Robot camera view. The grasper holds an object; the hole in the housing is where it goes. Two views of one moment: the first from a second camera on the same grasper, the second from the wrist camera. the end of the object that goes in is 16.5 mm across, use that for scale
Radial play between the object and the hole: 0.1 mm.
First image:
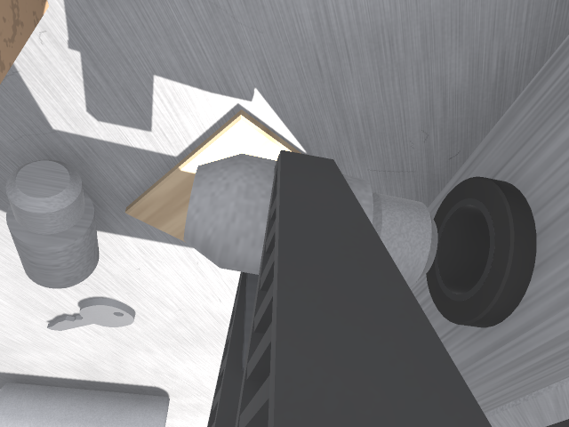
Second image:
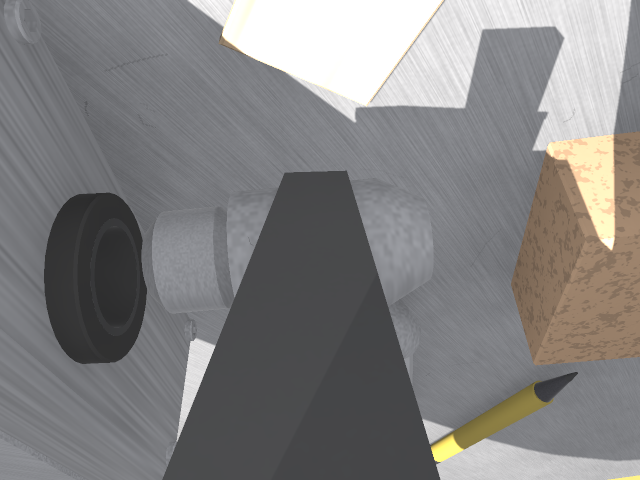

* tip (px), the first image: (422, 246)
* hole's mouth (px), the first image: (461, 249)
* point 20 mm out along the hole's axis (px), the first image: (361, 232)
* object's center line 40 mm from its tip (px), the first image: (212, 207)
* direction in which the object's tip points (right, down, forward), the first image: [0.97, 0.19, 0.14]
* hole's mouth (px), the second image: (117, 276)
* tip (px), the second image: (154, 263)
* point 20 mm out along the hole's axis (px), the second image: (238, 270)
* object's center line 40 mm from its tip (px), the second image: (401, 240)
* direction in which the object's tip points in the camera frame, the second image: [-1.00, 0.09, 0.02]
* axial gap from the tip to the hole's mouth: 7 mm
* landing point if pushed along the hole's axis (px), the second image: (113, 265)
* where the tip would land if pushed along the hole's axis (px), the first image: (454, 252)
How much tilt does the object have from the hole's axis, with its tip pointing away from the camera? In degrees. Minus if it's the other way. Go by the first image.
-2
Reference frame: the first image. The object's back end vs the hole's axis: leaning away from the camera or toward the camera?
away
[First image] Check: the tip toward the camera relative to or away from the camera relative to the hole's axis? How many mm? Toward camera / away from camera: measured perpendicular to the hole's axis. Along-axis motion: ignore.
away, 2 mm
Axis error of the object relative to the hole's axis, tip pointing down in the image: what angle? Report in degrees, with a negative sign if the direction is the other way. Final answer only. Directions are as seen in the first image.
1
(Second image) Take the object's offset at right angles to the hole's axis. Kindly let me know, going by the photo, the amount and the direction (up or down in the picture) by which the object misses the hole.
Up, 2 mm
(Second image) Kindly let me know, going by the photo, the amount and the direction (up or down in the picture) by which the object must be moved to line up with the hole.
Down, 2 mm
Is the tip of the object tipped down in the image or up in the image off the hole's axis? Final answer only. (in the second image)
down
